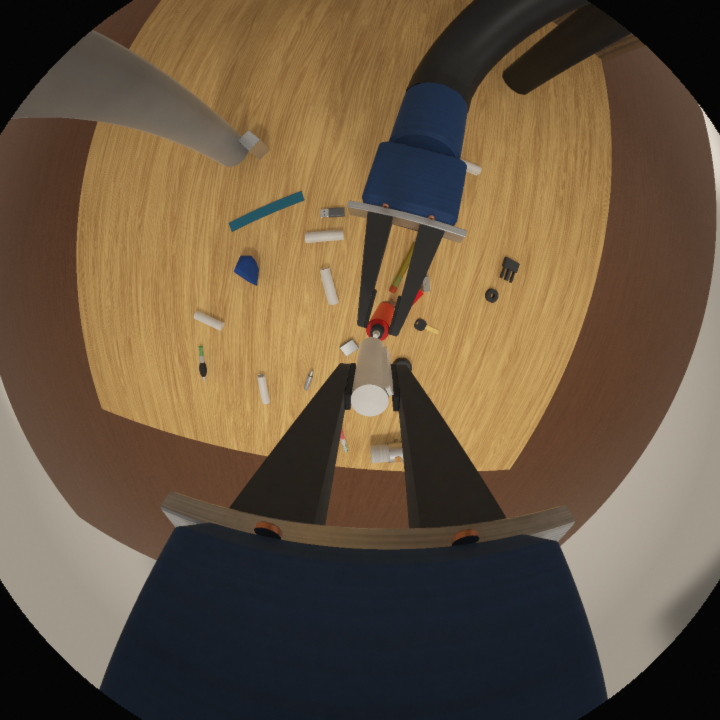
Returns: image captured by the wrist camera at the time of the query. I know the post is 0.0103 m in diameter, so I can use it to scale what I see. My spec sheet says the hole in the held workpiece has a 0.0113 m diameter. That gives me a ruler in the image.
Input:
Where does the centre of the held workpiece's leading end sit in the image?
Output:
(371, 348)
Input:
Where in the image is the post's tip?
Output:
(375, 336)
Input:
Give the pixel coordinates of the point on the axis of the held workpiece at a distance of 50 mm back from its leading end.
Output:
(369, 394)
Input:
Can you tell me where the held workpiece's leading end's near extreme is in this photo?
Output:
(376, 337)
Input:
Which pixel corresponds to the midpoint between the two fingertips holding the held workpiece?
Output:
(373, 370)
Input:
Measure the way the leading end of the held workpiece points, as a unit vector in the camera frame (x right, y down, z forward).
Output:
[0.06, -0.39, 0.92]
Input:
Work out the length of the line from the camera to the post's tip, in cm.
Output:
17.8 cm
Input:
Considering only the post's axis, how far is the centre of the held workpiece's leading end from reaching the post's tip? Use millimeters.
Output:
30 mm
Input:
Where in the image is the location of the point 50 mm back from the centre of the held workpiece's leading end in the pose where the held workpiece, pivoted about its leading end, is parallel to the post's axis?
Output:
(357, 388)
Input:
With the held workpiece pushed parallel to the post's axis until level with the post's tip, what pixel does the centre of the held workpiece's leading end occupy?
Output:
(377, 334)
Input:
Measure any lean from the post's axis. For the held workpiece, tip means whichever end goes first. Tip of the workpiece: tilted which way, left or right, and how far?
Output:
6° to the left
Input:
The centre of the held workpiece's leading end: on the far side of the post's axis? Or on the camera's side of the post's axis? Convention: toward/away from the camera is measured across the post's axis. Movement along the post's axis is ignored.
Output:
camera's side
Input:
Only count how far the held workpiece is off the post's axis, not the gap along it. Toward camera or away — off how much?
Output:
1 mm toward the camera.
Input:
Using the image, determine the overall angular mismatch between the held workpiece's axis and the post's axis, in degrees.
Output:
6 deg
